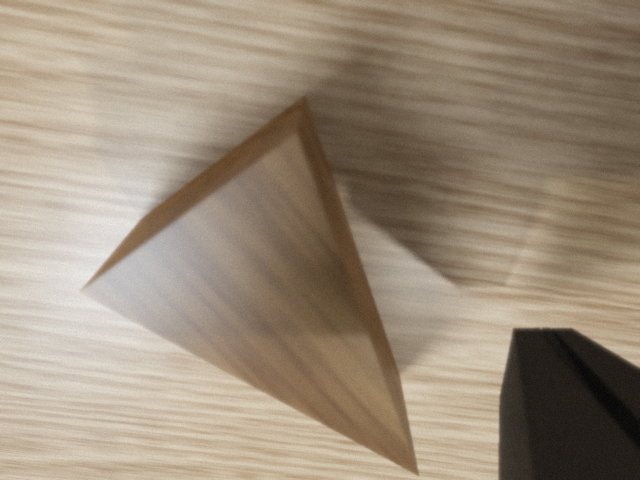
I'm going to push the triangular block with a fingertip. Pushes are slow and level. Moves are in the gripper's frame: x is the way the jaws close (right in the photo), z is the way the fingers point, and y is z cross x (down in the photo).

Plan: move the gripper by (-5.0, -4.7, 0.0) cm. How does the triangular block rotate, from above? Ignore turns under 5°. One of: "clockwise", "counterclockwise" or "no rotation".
counterclockwise

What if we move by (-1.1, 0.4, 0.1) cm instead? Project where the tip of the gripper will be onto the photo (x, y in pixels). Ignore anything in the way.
(470, 374)

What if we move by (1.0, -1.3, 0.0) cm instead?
(601, 307)

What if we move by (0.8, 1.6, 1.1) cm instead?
(536, 383)

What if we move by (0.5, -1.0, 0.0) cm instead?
(569, 321)
